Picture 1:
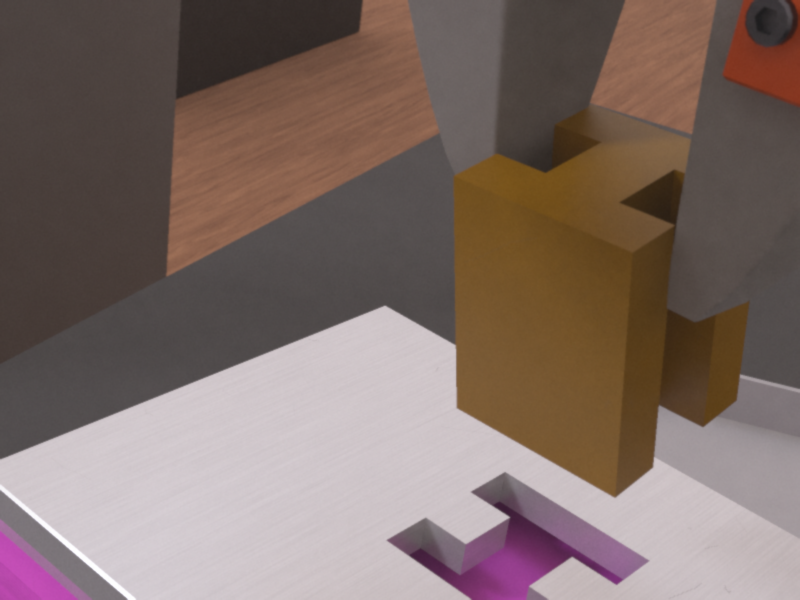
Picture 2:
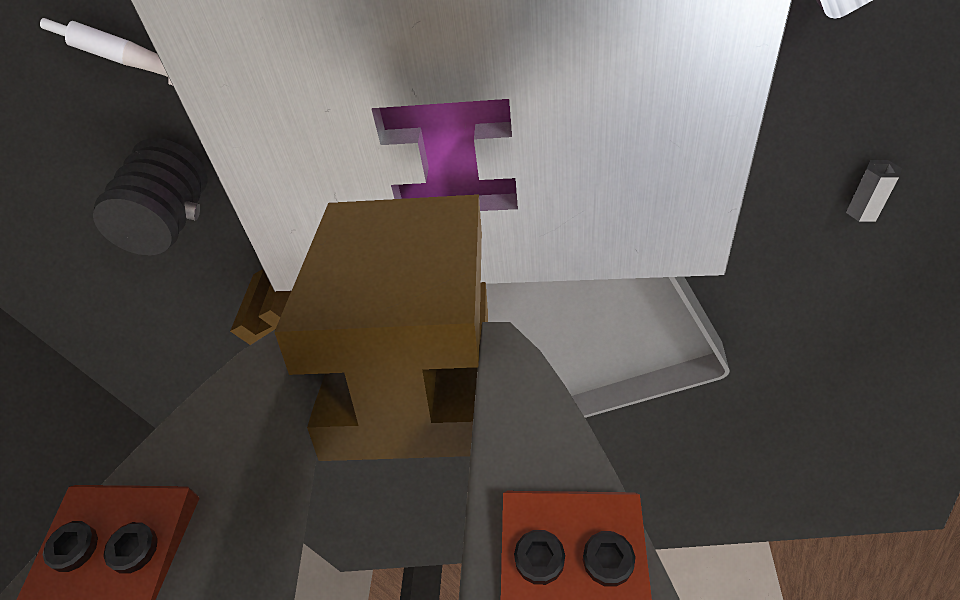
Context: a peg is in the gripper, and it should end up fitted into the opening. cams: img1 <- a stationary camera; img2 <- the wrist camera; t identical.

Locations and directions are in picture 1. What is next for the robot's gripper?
Swing the peg's rear end 8° right and 7° away from the camera, pivoting on its leading end. Move the peg 7 mm left. Then push it straight in.

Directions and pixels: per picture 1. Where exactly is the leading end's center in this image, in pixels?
(596, 404)

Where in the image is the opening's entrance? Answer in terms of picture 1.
(519, 550)

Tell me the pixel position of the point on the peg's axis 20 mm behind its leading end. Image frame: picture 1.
(602, 298)

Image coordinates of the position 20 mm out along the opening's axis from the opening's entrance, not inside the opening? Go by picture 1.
(539, 453)

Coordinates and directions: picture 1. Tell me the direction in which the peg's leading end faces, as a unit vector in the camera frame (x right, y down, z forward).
[0.03, 0.84, 0.55]

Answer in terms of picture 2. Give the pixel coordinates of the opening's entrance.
(449, 161)

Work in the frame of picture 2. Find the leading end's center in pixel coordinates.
(413, 261)

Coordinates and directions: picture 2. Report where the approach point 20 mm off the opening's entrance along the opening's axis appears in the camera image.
(441, 213)

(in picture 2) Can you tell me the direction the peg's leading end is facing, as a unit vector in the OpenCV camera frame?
[0.02, -0.61, 0.79]

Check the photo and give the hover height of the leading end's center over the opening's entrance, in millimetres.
31 mm

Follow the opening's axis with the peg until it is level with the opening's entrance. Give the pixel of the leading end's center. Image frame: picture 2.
(428, 176)

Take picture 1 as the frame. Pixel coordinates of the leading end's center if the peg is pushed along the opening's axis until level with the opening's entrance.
(560, 559)

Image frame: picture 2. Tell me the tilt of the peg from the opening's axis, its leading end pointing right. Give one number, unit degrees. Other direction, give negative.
0

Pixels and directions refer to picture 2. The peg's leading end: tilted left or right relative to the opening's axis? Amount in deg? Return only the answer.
0°

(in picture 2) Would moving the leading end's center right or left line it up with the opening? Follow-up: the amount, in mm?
Right, 5 mm

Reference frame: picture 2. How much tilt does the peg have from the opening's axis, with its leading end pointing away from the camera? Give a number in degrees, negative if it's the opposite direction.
10

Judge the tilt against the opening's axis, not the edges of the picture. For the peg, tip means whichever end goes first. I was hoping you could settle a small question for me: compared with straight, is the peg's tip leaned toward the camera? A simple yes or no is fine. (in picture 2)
No
